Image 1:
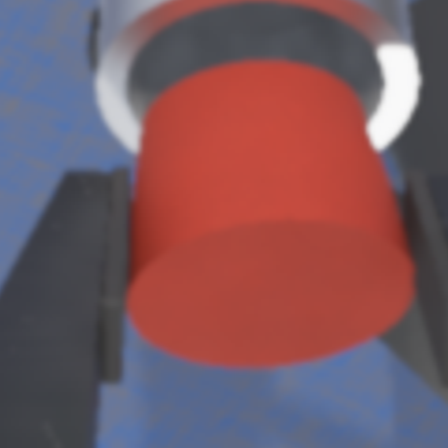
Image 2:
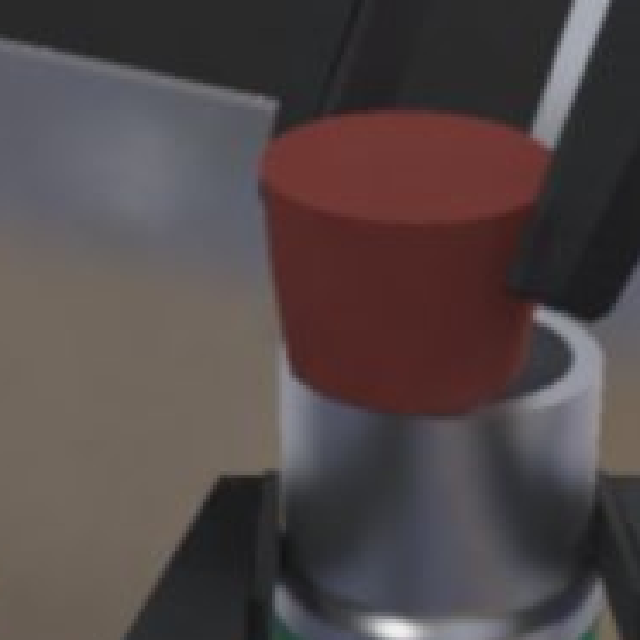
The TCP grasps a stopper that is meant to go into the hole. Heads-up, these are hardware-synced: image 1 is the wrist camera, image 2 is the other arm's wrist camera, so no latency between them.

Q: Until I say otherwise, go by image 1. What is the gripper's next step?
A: Tilt the stopper's back end 4 degrees left and 4 degrees closer to the camera, pivoting on its leading end. Move the stopper 1 mm right and 6 mm closer to the camera. Then push it straight in.

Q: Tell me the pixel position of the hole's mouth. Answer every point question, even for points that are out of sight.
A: (255, 90)

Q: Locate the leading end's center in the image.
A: (251, 131)

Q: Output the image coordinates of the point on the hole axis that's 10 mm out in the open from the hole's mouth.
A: (258, 157)

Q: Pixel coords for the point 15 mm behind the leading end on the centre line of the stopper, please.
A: (264, 237)

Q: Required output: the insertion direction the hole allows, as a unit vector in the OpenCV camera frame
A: [0.02, -0.74, 0.67]

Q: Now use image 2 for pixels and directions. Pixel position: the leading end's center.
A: (404, 352)

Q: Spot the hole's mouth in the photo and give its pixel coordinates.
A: (440, 350)

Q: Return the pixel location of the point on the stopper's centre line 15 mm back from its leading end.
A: (408, 231)

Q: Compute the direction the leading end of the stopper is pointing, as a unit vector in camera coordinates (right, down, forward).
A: [-0.01, 0.88, 0.48]

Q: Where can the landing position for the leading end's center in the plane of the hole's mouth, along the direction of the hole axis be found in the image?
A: (403, 363)

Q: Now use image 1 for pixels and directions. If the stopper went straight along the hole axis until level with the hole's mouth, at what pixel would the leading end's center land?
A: (251, 122)

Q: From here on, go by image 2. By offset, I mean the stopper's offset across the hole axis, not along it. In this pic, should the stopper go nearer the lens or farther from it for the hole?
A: Farther

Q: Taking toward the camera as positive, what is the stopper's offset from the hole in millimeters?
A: 4 mm
